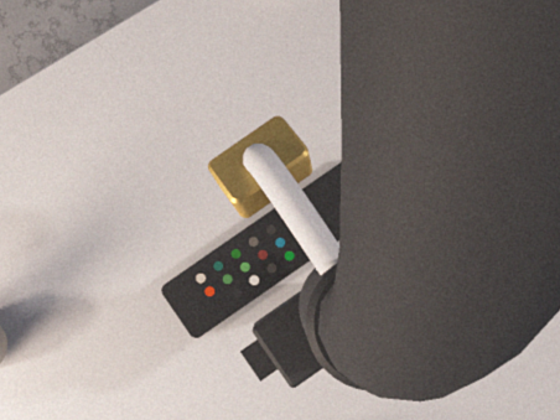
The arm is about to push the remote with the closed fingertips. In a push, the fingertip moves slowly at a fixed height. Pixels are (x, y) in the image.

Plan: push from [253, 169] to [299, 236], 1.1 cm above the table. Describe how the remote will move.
It slides, and turns clockwise by about 20° (seen from above).
